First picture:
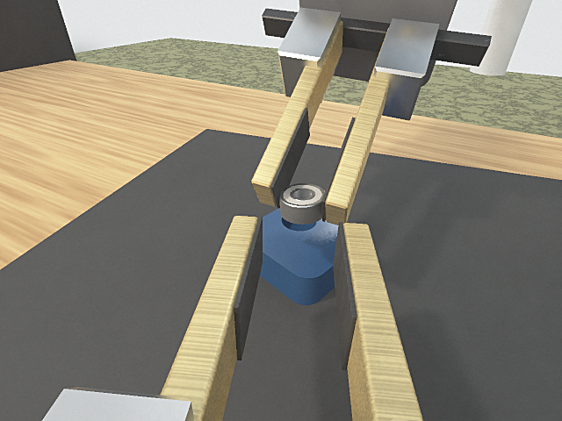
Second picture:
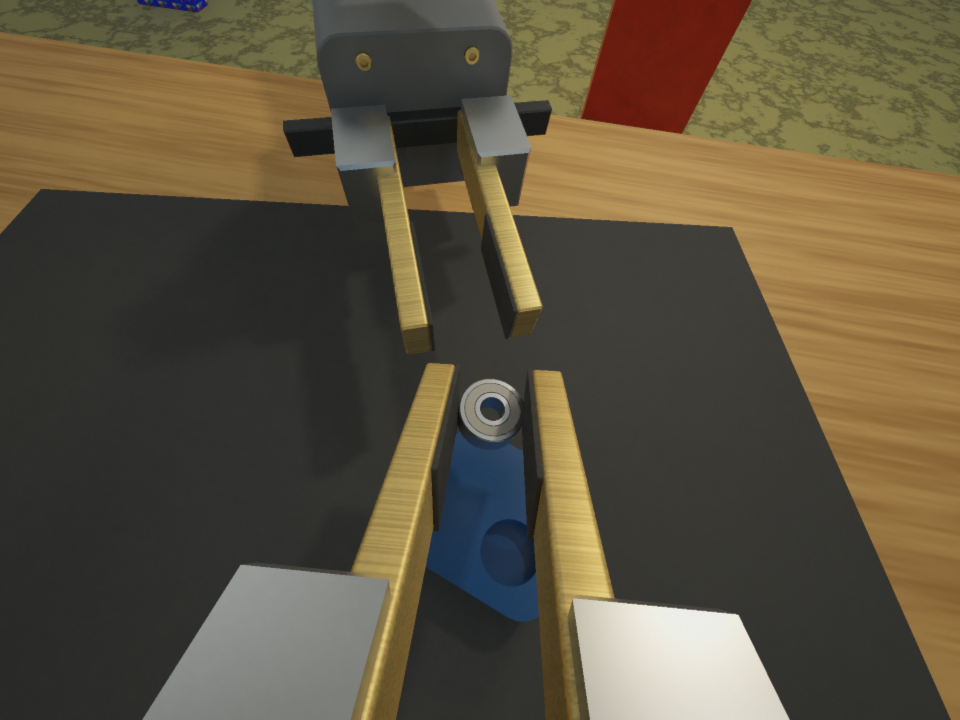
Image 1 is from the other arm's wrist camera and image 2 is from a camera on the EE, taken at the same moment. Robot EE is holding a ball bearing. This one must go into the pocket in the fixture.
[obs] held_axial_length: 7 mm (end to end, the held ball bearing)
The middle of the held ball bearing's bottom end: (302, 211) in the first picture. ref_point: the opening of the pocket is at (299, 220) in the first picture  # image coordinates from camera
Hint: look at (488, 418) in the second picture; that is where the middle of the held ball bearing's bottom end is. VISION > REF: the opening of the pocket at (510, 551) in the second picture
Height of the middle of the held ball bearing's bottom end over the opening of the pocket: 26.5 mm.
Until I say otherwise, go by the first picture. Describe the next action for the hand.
Tilt the ball bearing's rear end 4° right, pivoting on its leading end. Move the ball bearing 1.4 mm left and 30.3 mm farther from the camera. Then push it straight in.
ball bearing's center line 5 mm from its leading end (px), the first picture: (302, 199)
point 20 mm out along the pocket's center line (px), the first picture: (301, 184)
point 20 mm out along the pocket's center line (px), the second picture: (521, 547)
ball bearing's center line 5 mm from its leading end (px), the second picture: (491, 411)
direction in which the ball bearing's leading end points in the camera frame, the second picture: [-0.11, 0.48, 0.87]
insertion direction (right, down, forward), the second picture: [-0.04, 0.49, 0.87]
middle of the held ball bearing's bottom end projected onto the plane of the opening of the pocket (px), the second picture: (481, 447)
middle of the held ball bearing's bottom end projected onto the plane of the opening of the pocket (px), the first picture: (299, 264)
